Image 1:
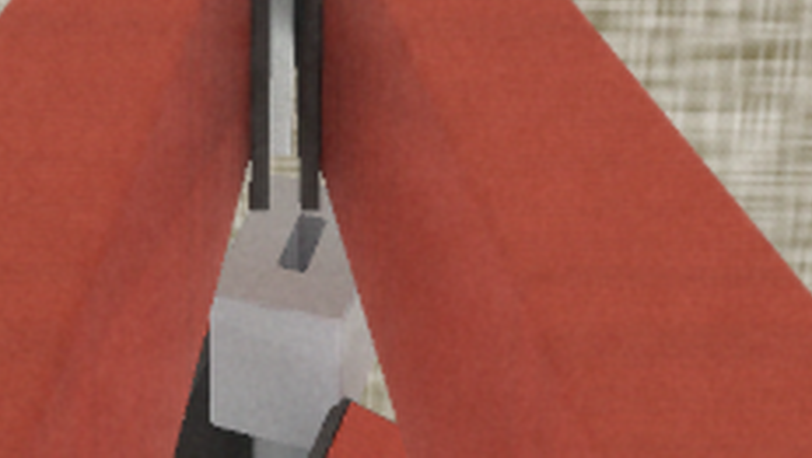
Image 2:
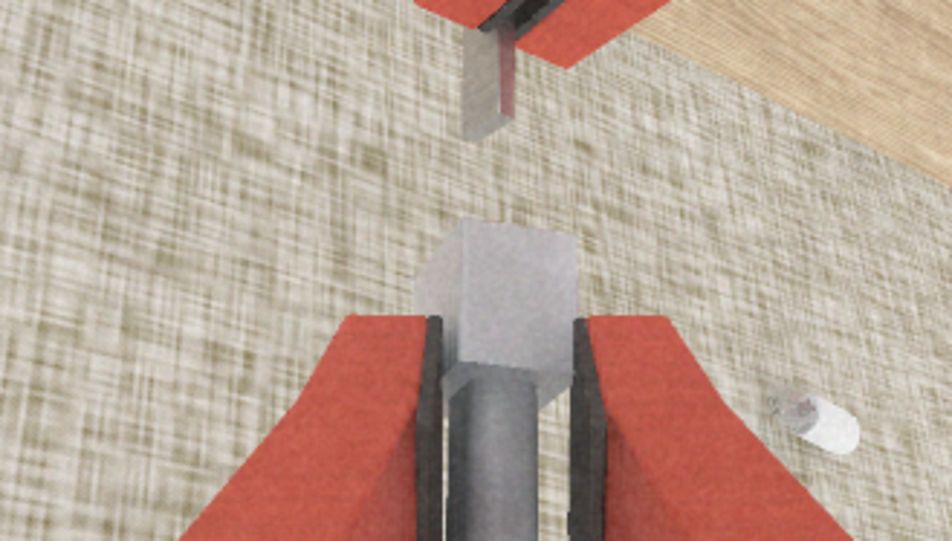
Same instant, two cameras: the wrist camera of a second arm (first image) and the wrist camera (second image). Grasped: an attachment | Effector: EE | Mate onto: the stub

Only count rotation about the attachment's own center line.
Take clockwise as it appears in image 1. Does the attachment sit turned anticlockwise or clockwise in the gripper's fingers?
Anticlockwise
